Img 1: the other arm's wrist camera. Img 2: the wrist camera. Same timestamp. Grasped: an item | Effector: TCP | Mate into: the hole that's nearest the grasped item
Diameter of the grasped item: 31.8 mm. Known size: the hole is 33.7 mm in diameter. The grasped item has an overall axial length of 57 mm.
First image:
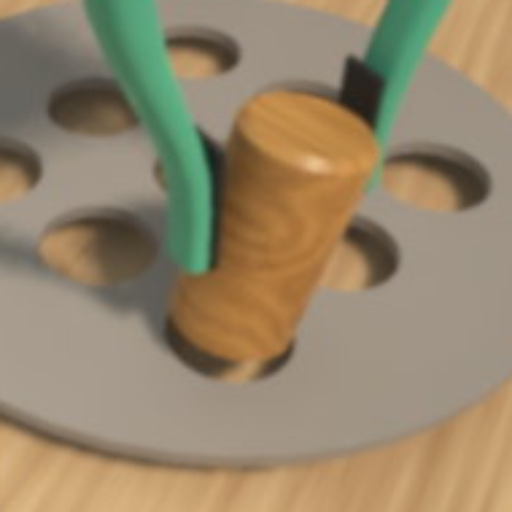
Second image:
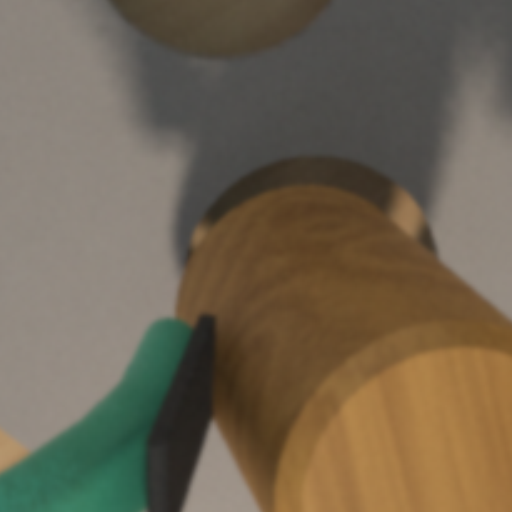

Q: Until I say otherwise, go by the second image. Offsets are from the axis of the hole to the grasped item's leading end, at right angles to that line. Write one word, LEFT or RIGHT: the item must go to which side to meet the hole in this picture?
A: RIGHT
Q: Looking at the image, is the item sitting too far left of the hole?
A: Yes
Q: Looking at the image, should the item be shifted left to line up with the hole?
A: No
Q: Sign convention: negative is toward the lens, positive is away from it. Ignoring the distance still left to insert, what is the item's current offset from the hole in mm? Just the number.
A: 1
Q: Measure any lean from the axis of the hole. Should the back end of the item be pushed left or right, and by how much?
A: Left, 12°
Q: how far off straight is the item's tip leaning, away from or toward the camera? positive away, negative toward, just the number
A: -2°
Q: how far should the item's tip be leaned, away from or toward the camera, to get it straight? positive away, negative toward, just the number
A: +2°
